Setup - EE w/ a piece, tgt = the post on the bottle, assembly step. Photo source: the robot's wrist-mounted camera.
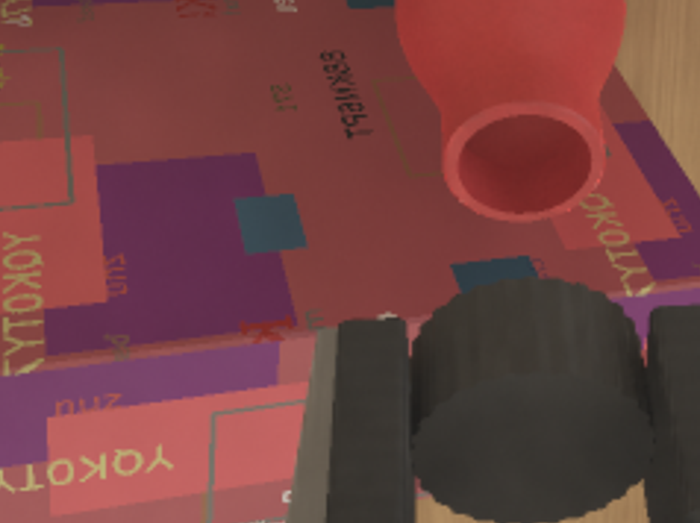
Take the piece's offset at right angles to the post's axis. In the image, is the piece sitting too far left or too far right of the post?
Left

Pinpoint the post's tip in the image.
[524, 165]

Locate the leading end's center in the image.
[525, 356]

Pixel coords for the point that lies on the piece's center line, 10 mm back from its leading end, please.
[532, 437]

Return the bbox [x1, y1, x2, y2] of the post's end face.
[446, 106, 603, 221]

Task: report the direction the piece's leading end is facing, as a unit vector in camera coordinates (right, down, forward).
[-0.06, -0.57, 0.82]

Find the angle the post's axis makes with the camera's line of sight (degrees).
43 degrees

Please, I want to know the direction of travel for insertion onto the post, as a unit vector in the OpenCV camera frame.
[-0.06, -0.58, 0.81]

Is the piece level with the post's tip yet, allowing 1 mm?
no

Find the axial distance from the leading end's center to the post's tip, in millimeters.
30 mm
